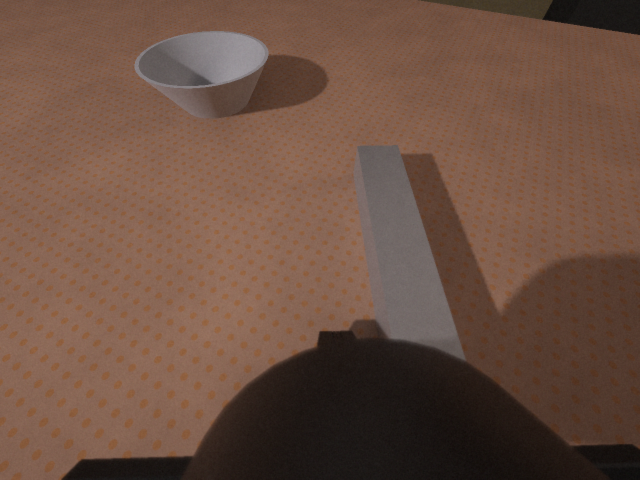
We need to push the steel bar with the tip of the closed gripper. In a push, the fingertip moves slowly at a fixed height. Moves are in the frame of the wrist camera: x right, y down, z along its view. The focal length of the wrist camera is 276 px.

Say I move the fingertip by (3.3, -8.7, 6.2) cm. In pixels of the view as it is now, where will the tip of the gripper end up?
(375, 189)

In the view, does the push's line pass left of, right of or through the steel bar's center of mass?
Left of it

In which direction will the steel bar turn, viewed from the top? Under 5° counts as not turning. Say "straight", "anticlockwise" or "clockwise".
clockwise
